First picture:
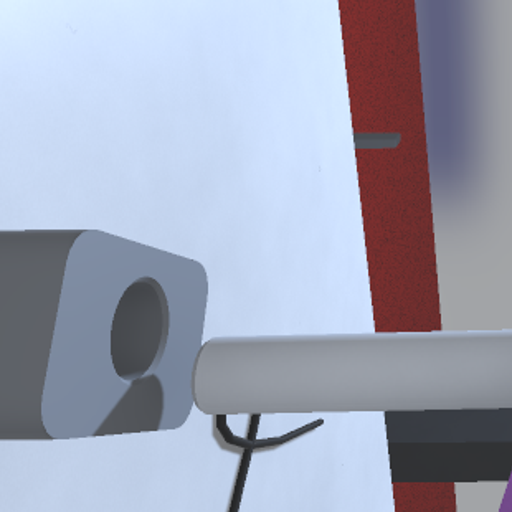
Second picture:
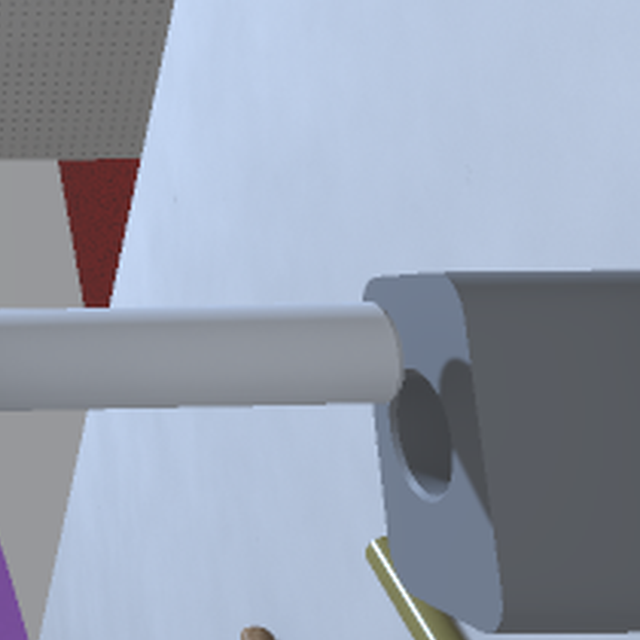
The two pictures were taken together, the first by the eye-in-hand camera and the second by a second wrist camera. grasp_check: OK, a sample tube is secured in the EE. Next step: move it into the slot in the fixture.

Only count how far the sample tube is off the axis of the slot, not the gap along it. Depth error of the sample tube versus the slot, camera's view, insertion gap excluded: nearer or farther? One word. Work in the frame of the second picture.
nearer

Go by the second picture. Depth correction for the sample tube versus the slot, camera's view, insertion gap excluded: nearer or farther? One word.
farther

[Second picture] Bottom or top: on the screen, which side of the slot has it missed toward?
top
